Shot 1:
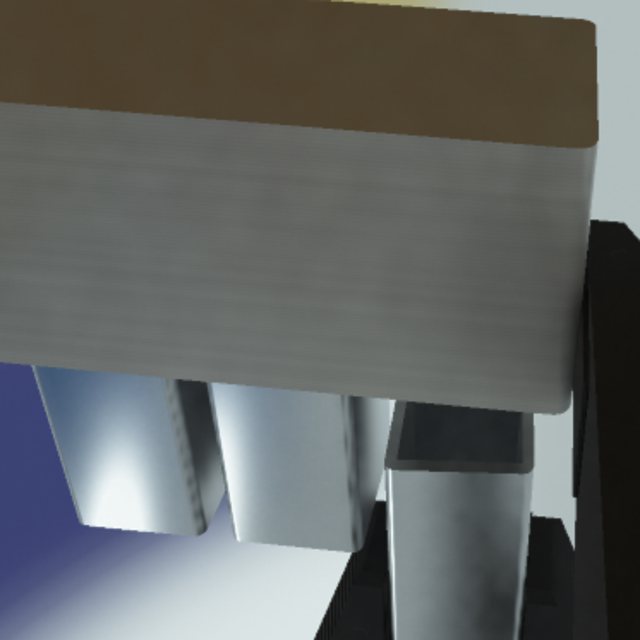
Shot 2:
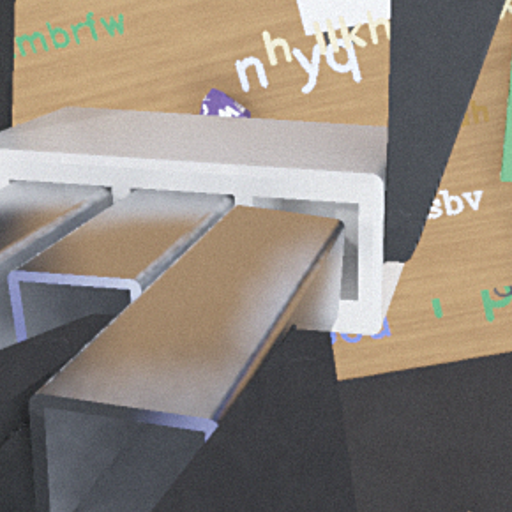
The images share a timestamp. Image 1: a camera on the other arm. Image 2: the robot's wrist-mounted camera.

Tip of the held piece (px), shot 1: [464, 408]
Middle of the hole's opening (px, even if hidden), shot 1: [468, 318]
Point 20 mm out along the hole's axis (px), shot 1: [466, 419]
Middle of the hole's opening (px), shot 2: [306, 249]
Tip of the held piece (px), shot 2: [285, 264]
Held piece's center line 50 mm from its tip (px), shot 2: [160, 438]
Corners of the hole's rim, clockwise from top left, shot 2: [252, 196], [358, 203], [358, 300], [256, 293]
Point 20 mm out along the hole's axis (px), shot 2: [275, 294]
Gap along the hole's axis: 14 mm
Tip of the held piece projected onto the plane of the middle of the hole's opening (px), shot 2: [306, 235]
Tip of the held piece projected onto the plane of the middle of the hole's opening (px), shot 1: [465, 334]

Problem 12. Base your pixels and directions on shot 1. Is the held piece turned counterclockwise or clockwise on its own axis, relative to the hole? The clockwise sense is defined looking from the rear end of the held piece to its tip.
Clockwise

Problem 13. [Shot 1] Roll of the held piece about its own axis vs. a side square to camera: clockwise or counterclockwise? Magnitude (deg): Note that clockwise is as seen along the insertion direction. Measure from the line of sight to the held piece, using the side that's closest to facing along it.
Counterclockwise, 3.1°

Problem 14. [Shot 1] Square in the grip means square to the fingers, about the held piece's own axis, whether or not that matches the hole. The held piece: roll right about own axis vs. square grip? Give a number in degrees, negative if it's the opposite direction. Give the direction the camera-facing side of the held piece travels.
4.4

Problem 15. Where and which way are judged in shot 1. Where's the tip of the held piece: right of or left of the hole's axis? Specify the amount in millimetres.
0 mm

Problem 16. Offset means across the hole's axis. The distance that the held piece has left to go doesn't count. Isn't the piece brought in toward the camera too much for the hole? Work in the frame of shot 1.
Yes

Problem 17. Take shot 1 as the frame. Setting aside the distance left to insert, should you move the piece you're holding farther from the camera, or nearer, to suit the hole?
Farther
